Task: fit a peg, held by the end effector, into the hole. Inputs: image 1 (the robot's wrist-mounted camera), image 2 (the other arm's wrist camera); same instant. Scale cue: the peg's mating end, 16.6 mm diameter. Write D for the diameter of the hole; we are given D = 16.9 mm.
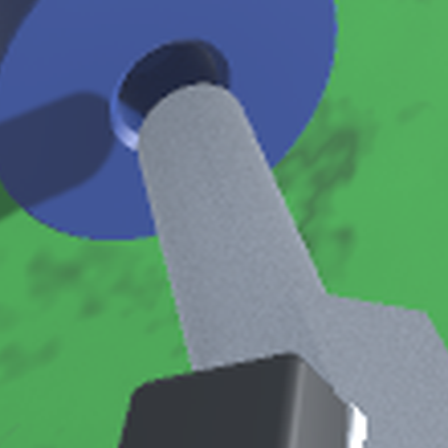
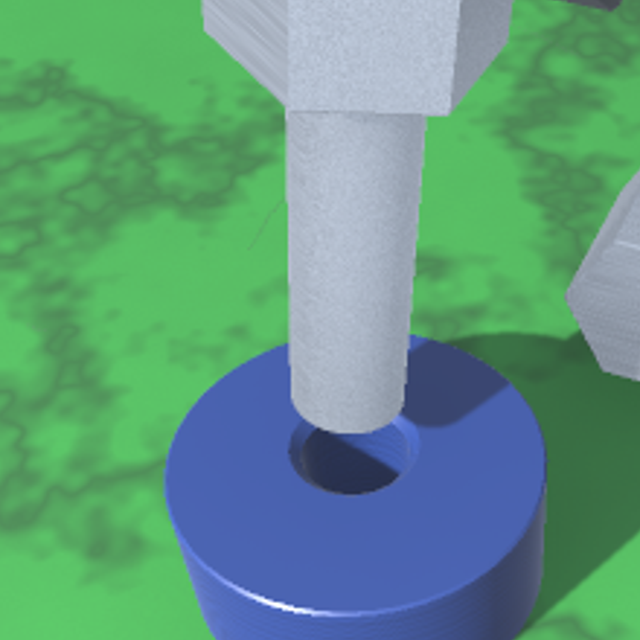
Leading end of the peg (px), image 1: [192, 134]
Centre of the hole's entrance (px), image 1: [171, 95]
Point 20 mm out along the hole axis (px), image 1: [211, 170]
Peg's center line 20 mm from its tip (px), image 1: [221, 218]
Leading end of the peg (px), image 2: [347, 393]
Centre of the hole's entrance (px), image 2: [354, 445]
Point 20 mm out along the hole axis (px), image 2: [340, 346]
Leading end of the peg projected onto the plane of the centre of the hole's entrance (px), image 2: [354, 445]
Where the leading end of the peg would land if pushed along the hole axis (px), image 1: [171, 95]
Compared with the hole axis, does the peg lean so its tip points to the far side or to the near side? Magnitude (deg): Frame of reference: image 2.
0°
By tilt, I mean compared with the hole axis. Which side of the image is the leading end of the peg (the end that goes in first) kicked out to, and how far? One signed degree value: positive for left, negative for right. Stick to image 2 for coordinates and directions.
7°
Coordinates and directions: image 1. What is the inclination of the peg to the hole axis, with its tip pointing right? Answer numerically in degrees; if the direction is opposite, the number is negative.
+5
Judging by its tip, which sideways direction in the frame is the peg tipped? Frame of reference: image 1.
Right
